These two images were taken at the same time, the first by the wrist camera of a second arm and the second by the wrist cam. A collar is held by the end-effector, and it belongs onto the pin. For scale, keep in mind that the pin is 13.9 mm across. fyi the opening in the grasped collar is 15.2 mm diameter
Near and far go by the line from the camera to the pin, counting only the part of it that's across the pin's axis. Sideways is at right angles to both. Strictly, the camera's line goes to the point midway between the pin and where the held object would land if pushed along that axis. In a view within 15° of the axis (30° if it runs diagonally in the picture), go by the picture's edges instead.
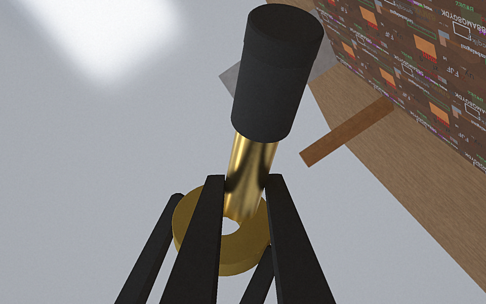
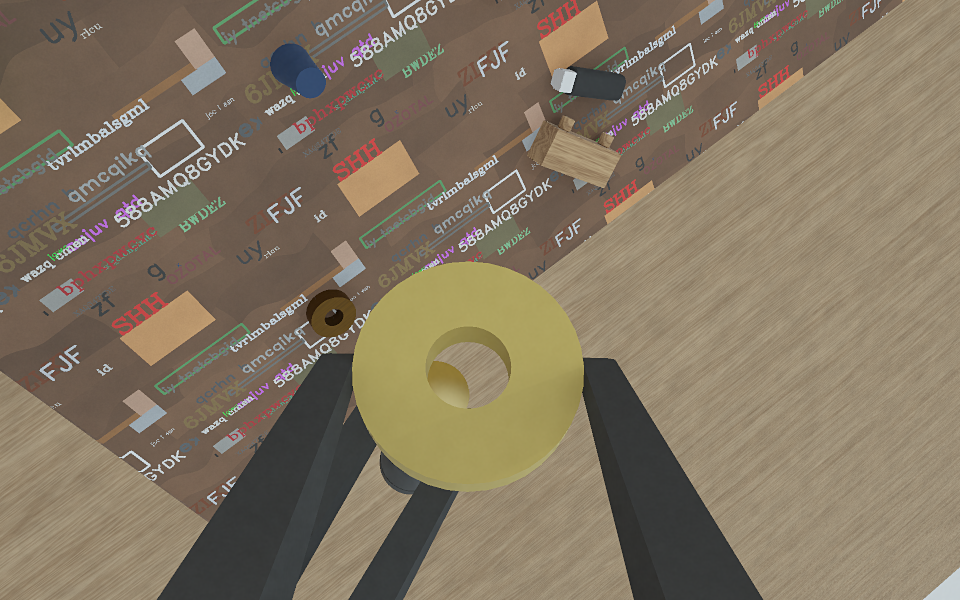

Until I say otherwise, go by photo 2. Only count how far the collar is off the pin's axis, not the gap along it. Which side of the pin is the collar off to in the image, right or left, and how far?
Right, 4.9 mm
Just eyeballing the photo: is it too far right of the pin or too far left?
It's too far right.
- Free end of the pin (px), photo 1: [239, 206]
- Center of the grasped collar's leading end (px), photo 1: [223, 219]
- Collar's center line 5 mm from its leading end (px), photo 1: [222, 226]
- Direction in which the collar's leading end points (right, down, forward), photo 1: [0.05, -0.72, -0.69]
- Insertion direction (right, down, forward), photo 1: [0.15, -0.67, -0.73]
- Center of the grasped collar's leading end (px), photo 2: [468, 380]
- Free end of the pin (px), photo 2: [435, 393]
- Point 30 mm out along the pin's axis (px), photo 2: [451, 346]
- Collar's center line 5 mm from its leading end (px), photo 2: [468, 372]
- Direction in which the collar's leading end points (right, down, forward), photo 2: [-0.02, 0.38, 0.93]
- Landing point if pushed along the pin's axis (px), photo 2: [459, 398]
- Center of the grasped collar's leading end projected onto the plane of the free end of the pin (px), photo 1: [227, 200]
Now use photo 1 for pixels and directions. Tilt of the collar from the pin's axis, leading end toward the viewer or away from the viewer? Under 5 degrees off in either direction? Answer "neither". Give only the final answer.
neither
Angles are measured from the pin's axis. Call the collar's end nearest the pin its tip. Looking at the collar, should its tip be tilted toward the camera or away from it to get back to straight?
toward
